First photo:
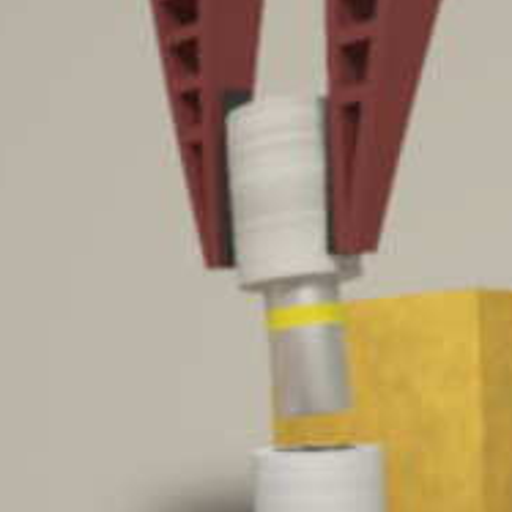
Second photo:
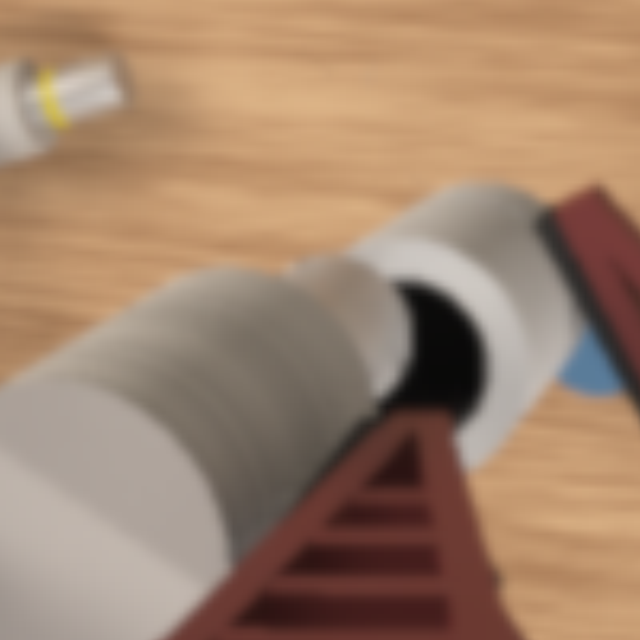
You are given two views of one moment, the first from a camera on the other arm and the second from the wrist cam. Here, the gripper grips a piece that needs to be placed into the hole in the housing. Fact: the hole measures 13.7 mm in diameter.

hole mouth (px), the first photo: (316, 448)
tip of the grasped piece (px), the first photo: (315, 414)
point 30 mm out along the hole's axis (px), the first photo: (312, 262)
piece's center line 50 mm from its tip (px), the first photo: (288, 123)
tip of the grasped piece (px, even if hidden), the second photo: (338, 328)
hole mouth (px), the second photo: (404, 363)
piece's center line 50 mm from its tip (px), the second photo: (82, 535)
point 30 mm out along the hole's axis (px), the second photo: (306, 453)
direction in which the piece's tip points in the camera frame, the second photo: [0.11, -0.20, 0.97]
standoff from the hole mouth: 5 mm
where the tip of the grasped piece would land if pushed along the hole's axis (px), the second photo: (355, 315)
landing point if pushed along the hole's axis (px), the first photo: (316, 446)
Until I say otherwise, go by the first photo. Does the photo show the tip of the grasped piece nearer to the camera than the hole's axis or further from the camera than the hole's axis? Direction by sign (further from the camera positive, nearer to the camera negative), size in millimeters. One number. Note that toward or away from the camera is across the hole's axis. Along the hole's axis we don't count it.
6
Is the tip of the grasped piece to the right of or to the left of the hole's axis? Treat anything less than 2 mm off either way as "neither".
neither
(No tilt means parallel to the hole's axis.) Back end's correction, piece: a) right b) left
a
